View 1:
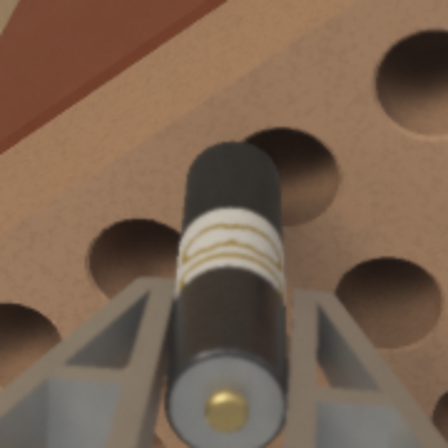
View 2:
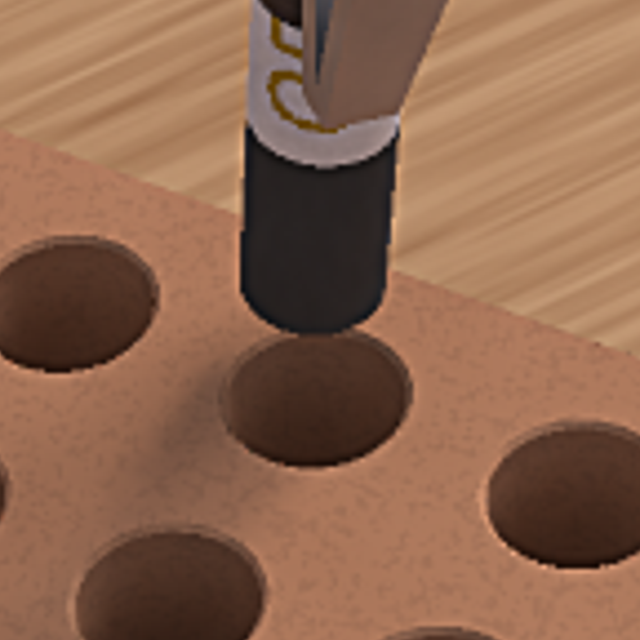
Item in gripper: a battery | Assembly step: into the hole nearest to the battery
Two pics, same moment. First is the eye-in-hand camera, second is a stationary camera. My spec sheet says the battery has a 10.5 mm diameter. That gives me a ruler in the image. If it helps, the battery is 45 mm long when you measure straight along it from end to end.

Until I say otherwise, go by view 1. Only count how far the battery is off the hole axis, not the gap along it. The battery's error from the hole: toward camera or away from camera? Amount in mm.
Toward camera, 1.9 mm.

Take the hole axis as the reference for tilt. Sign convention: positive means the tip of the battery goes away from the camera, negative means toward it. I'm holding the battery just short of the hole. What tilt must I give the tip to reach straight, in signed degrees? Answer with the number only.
-5

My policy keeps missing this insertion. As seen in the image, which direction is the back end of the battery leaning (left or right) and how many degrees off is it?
Right, 3 degrees

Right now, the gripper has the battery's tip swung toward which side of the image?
Left
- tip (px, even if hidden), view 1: (233, 182)
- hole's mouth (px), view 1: (283, 180)
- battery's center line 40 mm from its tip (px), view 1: (227, 380)
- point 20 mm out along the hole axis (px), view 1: (275, 277)
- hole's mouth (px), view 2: (315, 396)
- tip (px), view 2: (312, 284)
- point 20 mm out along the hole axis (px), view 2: (298, 195)
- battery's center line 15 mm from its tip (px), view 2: (322, 134)
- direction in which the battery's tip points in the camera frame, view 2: [-0.03, 0.58, 0.81]
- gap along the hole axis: 5.2 mm
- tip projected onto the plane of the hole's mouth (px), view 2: (316, 335)
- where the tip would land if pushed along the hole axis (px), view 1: (236, 160)

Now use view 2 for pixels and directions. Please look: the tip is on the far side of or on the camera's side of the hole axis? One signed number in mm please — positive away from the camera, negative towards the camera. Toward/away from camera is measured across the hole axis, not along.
5.9

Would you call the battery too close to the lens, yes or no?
No

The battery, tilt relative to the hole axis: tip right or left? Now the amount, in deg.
left, 6°

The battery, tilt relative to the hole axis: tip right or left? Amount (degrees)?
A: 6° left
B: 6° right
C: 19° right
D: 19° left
A
